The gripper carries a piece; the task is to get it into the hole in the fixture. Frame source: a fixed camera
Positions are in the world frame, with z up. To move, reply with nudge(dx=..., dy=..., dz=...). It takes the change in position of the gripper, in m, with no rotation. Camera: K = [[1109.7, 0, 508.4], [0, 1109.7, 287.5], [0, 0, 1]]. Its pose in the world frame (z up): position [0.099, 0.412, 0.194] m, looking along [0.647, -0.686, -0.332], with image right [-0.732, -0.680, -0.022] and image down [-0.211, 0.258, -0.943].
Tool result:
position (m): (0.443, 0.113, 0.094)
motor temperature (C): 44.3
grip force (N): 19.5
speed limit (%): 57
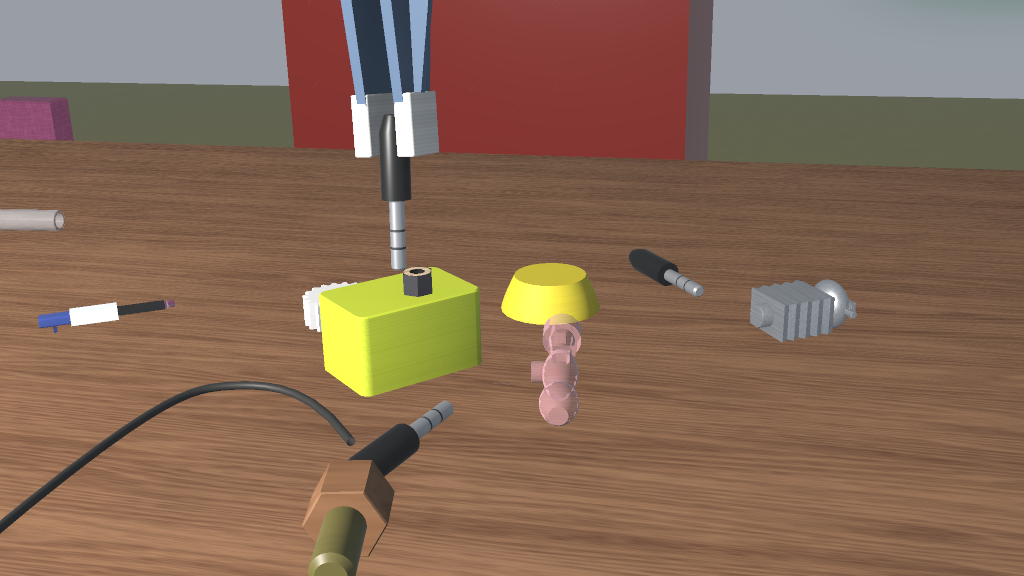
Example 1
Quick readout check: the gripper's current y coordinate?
0.113 m
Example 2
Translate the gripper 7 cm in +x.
nudge(dx=0.070, dy=0.000, dz=0.000)
